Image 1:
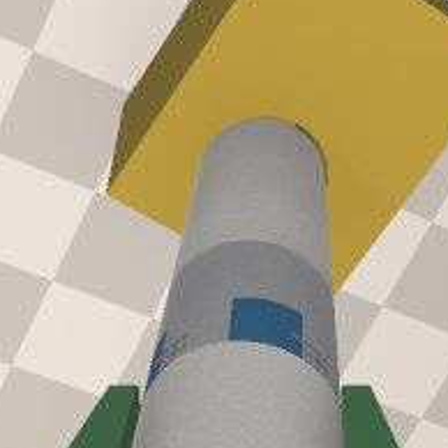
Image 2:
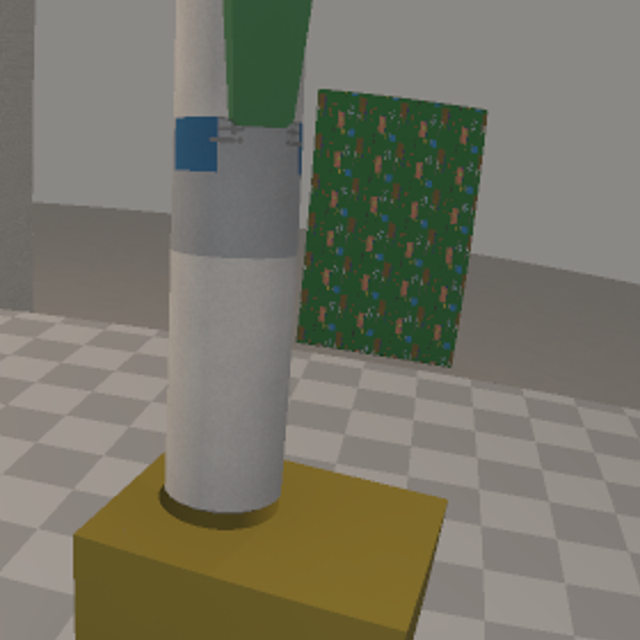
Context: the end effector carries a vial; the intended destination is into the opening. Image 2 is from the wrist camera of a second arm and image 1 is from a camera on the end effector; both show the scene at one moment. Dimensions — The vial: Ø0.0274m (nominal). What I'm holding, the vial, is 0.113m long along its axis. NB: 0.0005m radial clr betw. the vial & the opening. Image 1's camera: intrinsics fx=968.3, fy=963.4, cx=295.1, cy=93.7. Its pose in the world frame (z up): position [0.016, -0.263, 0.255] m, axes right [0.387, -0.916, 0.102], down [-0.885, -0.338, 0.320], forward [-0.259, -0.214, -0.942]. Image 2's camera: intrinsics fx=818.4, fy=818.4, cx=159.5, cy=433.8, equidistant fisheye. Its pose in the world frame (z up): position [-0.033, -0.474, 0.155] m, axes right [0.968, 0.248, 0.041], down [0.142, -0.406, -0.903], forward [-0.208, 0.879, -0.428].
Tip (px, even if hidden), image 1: (261, 175)
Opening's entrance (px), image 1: (264, 176)
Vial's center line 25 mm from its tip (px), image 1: (257, 227)
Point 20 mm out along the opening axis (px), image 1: (271, 216)
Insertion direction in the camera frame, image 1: [-0.10, -0.32, 0.94]
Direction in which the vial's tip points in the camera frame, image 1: [0.00, -0.33, 0.95]
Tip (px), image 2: (222, 491)
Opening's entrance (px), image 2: (218, 497)
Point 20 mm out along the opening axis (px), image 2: (225, 420)
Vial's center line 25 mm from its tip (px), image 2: (228, 389)
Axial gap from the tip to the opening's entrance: 1 mm
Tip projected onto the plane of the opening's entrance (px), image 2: (222, 496)
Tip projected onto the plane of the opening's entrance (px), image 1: (261, 172)
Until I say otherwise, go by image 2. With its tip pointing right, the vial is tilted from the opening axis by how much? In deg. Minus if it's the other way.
2
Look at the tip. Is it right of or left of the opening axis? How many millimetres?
1 mm right
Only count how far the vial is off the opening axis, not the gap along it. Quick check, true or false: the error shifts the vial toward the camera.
False
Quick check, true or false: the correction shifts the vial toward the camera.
True
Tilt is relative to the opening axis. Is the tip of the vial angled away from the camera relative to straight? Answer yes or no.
no
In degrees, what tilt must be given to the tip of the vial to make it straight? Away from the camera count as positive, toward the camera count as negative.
+6°
